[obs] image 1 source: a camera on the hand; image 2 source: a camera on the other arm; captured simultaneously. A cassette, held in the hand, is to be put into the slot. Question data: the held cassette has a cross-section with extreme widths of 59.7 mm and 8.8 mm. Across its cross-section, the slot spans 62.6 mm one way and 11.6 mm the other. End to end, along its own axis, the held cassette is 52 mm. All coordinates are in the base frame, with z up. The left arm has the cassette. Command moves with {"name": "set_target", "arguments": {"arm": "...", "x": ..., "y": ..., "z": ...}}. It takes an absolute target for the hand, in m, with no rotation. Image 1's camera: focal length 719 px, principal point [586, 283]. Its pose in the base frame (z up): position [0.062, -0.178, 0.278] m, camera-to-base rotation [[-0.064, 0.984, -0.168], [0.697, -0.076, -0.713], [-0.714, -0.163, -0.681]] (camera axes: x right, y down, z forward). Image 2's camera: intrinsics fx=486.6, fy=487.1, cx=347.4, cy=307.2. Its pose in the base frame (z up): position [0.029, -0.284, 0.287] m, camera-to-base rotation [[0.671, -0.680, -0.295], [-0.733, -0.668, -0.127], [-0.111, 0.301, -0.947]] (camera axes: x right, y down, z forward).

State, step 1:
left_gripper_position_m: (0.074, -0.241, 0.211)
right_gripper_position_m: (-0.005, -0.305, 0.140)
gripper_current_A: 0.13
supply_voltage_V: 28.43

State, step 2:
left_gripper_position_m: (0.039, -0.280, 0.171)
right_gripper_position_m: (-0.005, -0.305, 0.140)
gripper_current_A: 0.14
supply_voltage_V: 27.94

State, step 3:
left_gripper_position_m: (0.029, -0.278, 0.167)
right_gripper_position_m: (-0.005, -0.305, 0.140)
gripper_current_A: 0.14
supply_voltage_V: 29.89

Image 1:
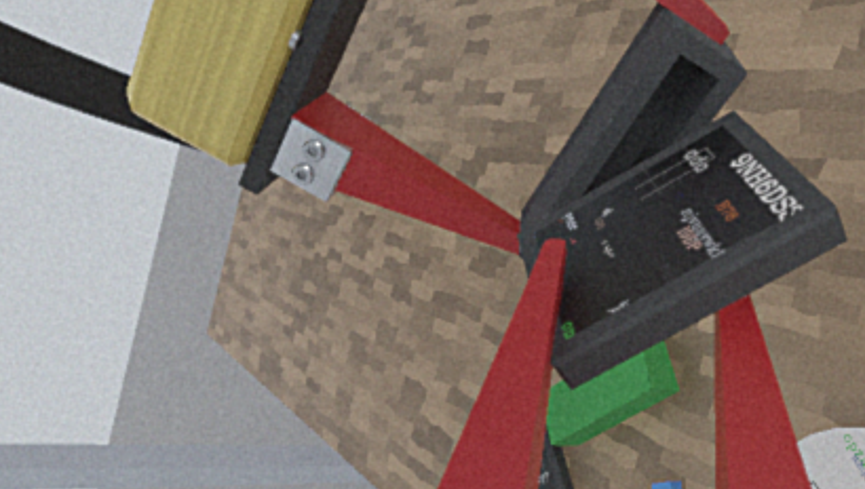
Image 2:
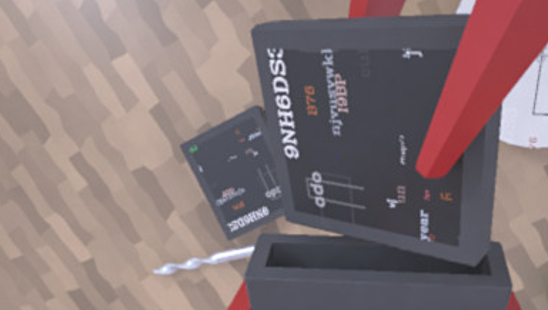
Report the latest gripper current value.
0.14 A
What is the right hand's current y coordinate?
-0.305
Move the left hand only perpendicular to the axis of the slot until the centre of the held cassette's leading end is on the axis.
{"name": "set_target", "arguments": {"arm": "left", "x": 0.029, "y": -0.278, "z": 0.167}}
